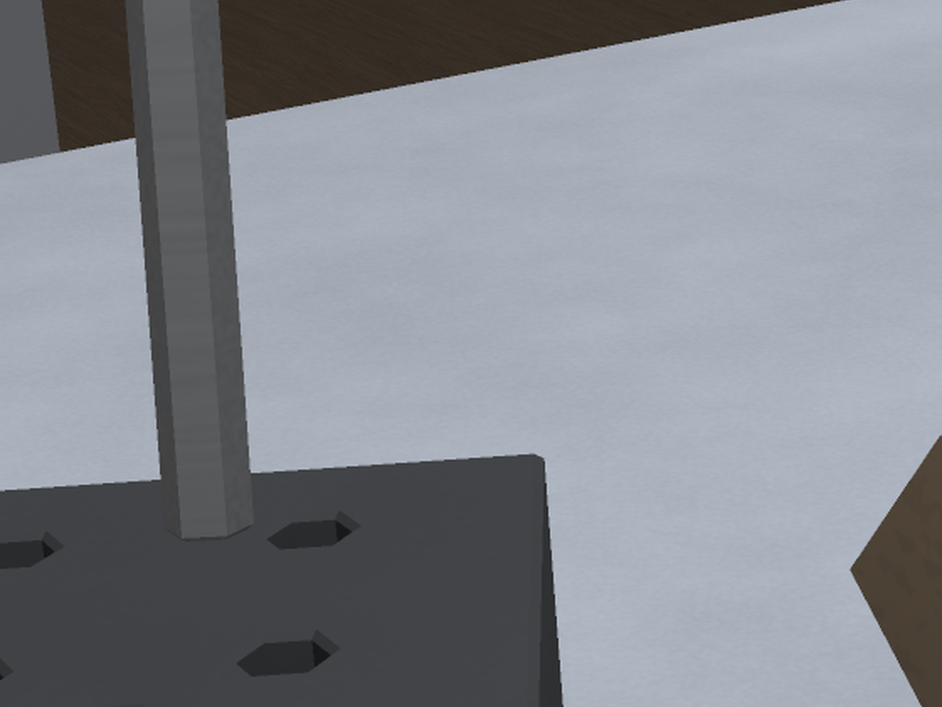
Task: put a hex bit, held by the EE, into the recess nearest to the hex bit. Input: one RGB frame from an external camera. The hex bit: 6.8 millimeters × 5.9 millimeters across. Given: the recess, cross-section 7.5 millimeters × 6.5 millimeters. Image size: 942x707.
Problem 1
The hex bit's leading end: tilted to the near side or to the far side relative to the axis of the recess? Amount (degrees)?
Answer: near side, 6°
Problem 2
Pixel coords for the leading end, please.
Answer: (209, 531)
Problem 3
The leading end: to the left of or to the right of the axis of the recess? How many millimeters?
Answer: left, 4.6 mm
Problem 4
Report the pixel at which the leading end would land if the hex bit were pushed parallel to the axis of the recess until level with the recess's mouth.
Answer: (222, 651)
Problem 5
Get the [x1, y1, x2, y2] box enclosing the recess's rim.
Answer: [237, 633, 329, 672]
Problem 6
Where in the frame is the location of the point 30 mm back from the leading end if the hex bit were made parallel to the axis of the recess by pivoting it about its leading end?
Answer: (167, 155)
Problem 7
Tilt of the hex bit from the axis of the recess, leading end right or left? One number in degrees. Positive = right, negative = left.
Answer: -2
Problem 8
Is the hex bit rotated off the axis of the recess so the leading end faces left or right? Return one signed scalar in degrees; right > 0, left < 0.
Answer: -2
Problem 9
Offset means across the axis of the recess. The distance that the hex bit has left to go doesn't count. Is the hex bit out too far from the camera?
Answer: Yes
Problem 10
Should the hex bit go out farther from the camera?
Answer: No
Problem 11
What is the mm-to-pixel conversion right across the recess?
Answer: 13.1
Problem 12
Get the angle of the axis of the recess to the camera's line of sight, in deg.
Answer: 65°
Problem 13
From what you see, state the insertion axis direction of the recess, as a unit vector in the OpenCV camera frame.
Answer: [0.05, 0.96, 0.28]
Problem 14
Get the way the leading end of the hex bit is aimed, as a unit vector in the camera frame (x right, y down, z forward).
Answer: [0.04, 0.98, 0.17]
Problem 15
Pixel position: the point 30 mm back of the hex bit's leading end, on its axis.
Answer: (181, 144)
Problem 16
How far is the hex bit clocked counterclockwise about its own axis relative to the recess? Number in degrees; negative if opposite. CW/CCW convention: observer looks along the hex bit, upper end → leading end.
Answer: 1
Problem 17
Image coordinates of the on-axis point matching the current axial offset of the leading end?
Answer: (270, 531)
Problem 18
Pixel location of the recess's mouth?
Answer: (283, 652)
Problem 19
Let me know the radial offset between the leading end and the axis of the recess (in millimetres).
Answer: 4.9 mm
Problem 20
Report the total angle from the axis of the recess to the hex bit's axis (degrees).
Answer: 7°
